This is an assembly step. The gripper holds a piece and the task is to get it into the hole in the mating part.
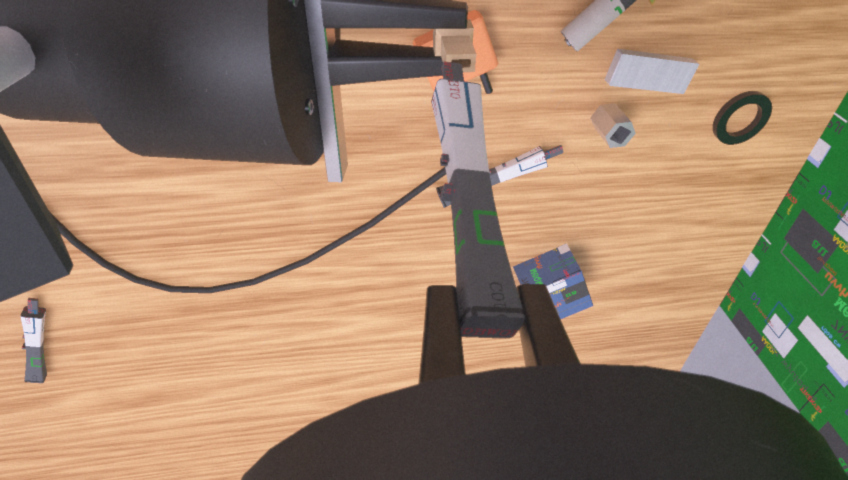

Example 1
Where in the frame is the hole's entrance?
[460, 63]
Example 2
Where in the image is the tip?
[451, 65]
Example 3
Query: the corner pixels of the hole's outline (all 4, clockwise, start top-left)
[451, 59], [471, 58], [470, 67], [450, 68]
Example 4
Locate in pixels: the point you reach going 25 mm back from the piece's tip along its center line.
[460, 127]
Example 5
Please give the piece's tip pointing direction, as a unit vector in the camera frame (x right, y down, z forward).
[-0.07, -0.81, 0.58]
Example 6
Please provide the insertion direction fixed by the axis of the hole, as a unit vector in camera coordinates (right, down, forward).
[-0.09, -0.67, 0.74]
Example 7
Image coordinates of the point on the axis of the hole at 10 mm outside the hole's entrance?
[465, 79]
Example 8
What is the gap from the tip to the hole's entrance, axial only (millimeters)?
5.1
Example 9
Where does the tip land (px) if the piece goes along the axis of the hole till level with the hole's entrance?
[449, 57]
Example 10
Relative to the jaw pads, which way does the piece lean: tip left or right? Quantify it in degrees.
3° left
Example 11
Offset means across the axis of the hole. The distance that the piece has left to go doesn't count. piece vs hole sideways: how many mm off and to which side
2.8 mm, left
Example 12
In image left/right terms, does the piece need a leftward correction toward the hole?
No
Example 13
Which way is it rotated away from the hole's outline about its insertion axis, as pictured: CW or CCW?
CW
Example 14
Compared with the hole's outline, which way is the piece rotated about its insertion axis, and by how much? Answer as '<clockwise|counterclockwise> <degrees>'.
clockwise 11
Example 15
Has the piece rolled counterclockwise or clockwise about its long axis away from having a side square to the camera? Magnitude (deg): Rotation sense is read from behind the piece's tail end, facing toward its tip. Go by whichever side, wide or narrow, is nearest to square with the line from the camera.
22° clockwise
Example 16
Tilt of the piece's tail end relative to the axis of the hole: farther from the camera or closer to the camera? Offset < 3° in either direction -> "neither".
Farther
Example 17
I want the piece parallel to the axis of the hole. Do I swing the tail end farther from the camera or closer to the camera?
Closer
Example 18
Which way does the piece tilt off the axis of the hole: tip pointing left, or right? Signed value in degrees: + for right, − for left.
5
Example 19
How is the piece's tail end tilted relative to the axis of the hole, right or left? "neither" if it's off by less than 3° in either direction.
Left
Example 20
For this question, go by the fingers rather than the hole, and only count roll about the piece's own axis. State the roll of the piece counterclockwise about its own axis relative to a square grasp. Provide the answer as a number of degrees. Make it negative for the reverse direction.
-12
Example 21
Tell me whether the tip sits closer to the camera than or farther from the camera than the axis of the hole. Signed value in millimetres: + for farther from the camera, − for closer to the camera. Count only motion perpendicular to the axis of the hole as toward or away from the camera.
-2.8
